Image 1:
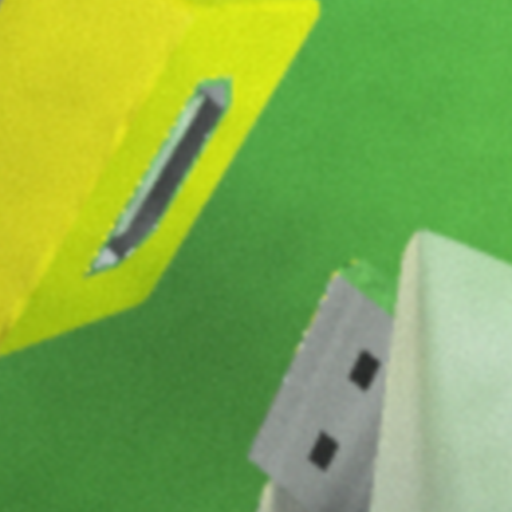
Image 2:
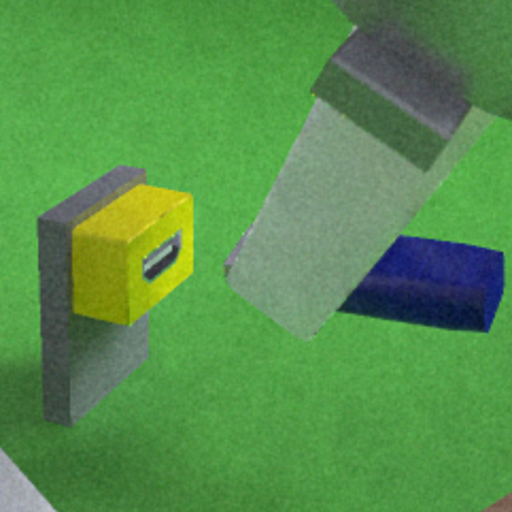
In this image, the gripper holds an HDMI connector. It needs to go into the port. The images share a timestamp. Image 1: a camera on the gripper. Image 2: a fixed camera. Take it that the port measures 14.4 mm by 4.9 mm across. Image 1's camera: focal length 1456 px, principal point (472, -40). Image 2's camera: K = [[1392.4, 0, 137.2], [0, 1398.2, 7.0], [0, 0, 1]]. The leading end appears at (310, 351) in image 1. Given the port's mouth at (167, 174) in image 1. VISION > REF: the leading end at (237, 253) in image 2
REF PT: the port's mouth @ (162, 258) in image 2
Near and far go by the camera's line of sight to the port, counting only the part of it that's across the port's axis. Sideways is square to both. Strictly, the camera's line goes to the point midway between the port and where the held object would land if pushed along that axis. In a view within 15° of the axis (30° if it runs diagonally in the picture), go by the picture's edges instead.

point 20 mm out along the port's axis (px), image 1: (400, 372)
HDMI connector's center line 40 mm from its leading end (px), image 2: (459, 286)
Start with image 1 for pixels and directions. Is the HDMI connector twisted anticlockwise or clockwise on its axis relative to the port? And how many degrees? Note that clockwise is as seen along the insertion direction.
anticlockwise, 10°
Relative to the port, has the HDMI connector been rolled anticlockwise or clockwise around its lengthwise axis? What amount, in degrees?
anticlockwise, 10°
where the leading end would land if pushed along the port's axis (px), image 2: (161, 237)
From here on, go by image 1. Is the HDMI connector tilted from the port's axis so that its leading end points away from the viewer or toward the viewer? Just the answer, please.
away
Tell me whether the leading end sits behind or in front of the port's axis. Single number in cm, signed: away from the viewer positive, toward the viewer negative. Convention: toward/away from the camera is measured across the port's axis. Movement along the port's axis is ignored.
-0.37
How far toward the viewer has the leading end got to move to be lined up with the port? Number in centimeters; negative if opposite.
-0.37
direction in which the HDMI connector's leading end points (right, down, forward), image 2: [-0.90, -0.06, 0.44]
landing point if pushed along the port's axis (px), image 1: (123, 189)
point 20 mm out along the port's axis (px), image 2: (260, 279)
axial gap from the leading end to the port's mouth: 1.57 cm
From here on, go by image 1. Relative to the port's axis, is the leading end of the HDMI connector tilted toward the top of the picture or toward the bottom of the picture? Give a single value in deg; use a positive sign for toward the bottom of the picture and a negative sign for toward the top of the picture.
2
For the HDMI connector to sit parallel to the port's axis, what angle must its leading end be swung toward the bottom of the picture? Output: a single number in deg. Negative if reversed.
-2
